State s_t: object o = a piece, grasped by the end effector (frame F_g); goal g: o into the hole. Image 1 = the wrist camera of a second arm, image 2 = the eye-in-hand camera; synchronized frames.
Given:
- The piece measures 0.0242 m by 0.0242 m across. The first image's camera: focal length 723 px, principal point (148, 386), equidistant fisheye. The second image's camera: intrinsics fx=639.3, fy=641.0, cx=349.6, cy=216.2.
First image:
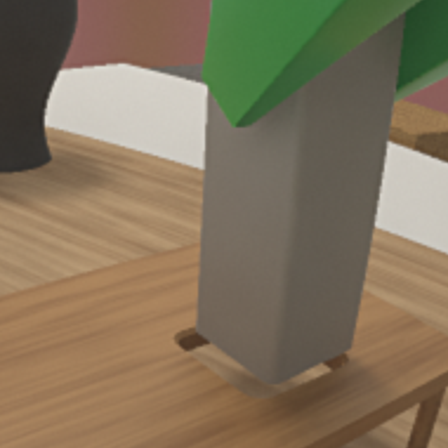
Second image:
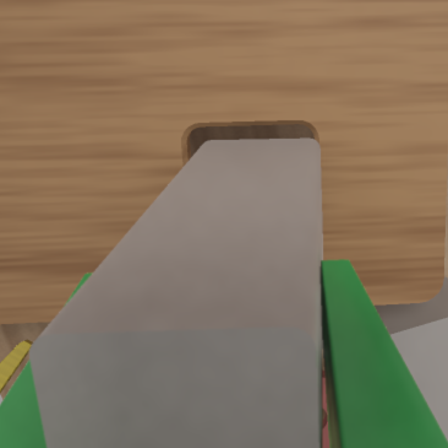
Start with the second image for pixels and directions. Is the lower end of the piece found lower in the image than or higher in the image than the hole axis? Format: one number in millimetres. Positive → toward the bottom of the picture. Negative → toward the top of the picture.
1.2
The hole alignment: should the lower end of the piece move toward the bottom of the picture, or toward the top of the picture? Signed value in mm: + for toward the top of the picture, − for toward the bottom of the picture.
1.2
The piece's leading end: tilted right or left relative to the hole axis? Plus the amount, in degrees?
Right, 3°
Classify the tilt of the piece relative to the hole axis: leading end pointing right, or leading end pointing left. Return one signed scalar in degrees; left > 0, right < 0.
-3
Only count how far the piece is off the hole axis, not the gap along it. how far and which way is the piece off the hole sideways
2.1 mm right
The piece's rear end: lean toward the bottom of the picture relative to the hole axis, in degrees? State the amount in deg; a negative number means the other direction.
2
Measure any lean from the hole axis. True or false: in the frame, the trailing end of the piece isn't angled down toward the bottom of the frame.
False
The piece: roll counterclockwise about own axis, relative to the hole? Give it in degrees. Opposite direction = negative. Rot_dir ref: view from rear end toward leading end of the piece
0
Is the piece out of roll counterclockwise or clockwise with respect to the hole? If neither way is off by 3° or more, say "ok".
ok
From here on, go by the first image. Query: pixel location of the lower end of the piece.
(274, 337)
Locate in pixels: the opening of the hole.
(261, 347)
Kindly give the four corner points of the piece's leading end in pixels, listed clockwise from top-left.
(191, 328), (276, 295), (356, 346), (271, 387)
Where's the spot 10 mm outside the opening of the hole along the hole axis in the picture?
(267, 304)
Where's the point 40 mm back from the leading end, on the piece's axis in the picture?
(295, 151)
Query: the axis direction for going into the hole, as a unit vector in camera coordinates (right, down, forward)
[-0.03, 0.82, 0.57]
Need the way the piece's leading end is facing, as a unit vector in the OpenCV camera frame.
[-0.01, 0.79, 0.61]
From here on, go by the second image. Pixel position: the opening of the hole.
(253, 188)
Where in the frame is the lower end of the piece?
(263, 196)
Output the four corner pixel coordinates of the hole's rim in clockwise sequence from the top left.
(184, 128), (314, 124), (317, 245), (195, 250)
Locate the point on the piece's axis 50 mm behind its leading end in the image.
(230, 304)
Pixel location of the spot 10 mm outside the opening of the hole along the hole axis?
(250, 201)
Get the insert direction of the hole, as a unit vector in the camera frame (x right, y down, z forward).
[-0.09, -0.28, 0.95]
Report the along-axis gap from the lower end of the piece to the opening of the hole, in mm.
2.5 mm
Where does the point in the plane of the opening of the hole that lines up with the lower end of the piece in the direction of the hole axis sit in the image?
(263, 193)
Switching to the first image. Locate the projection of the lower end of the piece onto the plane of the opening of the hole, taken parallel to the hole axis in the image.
(272, 347)
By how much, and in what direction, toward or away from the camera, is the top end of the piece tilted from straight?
3° toward the camera
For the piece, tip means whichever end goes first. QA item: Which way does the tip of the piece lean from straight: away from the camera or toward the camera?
The tip leans 3° away from the camera.
